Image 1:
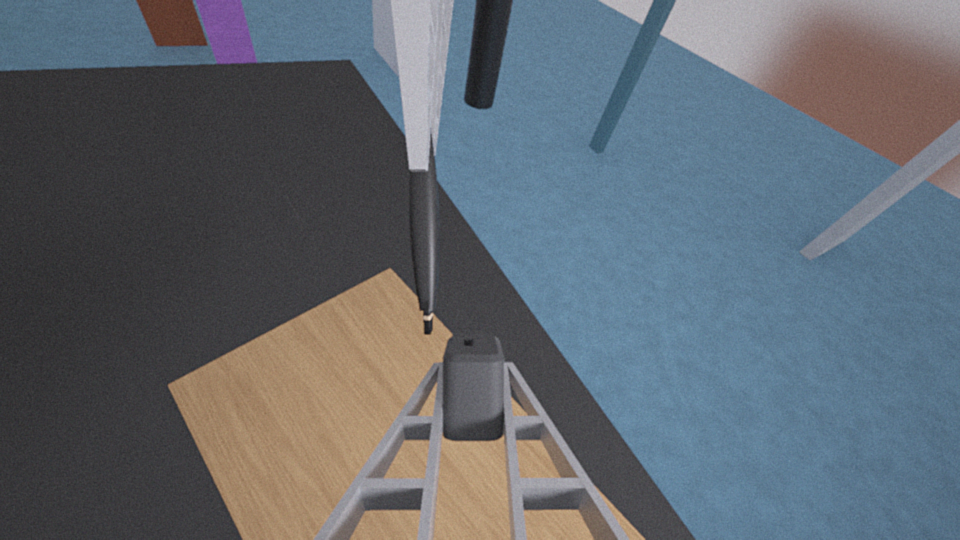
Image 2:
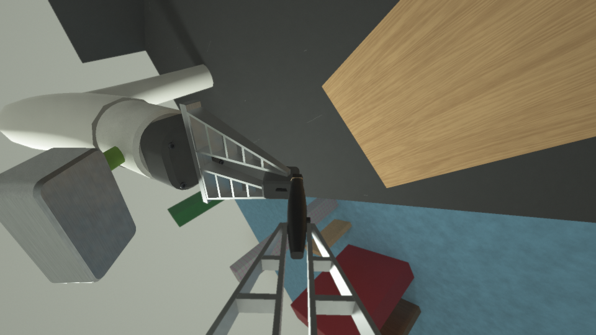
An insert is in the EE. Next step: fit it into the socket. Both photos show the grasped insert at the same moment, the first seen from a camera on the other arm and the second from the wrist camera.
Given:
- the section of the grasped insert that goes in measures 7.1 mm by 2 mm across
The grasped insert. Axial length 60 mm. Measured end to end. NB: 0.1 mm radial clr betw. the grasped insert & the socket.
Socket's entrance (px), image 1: (467, 342)
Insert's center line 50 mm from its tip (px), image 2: (297, 236)
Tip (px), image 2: (297, 175)
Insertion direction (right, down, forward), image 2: [0.01, -0.51, 0.86]
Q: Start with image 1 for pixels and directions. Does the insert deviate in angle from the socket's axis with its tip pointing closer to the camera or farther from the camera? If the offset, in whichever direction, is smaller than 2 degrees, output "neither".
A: neither
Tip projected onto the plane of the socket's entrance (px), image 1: (428, 333)
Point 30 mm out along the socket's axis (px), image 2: (277, 224)
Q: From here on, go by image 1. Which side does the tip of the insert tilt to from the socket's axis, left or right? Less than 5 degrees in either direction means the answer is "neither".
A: neither
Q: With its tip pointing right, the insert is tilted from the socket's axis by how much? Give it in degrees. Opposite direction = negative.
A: 2
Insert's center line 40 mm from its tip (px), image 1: (423, 190)
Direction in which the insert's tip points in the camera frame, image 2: [0.00, -0.48, 0.88]
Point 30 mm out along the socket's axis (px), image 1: (468, 225)
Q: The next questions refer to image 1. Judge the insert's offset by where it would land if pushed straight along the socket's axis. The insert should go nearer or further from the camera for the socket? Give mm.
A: Nearer, 11 mm.
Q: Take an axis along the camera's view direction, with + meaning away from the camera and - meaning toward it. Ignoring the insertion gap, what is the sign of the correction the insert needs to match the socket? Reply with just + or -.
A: -
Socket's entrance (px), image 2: (281, 189)
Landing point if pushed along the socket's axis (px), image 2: (297, 175)
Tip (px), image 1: (428, 332)
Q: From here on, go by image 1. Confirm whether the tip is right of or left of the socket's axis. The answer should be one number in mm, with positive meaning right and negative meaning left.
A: -11
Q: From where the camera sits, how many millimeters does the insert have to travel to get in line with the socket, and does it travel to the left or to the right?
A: 11 mm, to the right
